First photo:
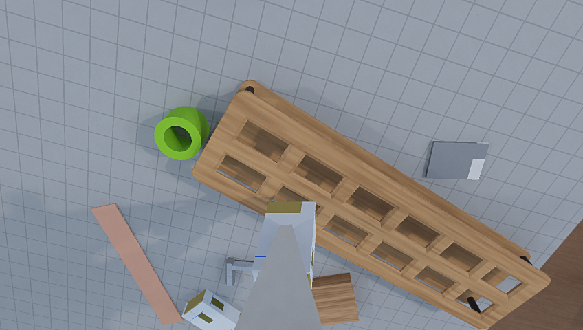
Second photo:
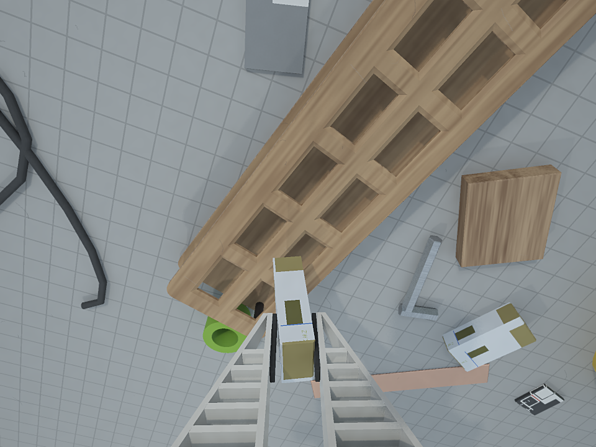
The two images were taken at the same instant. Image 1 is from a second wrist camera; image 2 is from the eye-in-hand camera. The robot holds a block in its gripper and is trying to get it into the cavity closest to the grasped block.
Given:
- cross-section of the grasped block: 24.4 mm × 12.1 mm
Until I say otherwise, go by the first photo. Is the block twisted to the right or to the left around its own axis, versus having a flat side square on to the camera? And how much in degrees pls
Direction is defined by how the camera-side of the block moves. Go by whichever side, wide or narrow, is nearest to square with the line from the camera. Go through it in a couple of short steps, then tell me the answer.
Across its tip, its midline runs from (271, 209) to (314, 209)
Square to the camera, that would run from (271, 206) to (314, 213)
So it's rolled about 12° to the left
=> left, 12°
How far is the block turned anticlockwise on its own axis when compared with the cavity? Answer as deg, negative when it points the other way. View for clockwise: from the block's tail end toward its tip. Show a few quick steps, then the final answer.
Across its tip, its midline runs from (271, 209) to (314, 209)
Matched to the cavity, that would run from (274, 199) to (311, 219)
So it's rolled about 37° anticlockwise
=> 37
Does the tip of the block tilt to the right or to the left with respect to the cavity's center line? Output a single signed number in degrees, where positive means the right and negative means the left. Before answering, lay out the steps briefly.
Tip at (293, 209)
10 mm back along its center line: (291, 223)
If it were straight, that would be at (292, 221)
The difference has a component of 1.6 px to the left
At about 1.99 px/mm, that's 1.6 / 1.99 = 0.8 mm
Its tail end leans asin(0.8 / 10) = 5° that way, so its tip points to the right
=> 5
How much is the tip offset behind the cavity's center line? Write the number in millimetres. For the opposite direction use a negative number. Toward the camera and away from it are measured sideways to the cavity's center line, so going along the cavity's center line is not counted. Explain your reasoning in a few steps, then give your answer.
The first photo: tip at (293, 209), cavity at (295, 205)
The second photo: tip at (287, 276), cavity at (300, 259)
Let g be the gap along the axis, d the offset away from the first photo's camera, and s the offset to the right in the first photo
s ≈ -1.3 mm
In the first photo it looks 2.1 mm out along the axis: 0.56 g + 0.83 d = 2.1
In the second photo it looks -5.6 mm across the axis (right is positive): 1.0 d + 0.1 s = -5.6
Solving: g = 11.9 mm, d = -5.5 mm
=> -5.5
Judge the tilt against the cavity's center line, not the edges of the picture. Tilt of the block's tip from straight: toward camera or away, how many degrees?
Toward, 7°
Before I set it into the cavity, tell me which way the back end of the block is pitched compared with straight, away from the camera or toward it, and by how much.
Away from the camera by 7°
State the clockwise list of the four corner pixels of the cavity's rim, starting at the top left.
(282, 187), (320, 207), (307, 223), (270, 203)
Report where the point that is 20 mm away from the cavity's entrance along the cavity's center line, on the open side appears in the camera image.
(294, 227)
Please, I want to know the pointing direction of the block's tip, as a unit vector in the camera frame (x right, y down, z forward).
[0.11, -0.57, 0.81]
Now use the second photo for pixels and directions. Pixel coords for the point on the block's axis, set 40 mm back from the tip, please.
(296, 352)
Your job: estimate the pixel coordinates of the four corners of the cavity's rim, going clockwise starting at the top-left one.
(305, 235), (327, 249), (295, 282), (273, 269)
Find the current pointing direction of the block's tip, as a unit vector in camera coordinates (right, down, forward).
[-0.10, -0.60, 0.80]
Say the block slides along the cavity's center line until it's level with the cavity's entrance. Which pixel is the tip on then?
(288, 260)
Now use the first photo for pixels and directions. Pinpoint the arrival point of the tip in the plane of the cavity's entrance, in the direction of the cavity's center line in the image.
(293, 197)
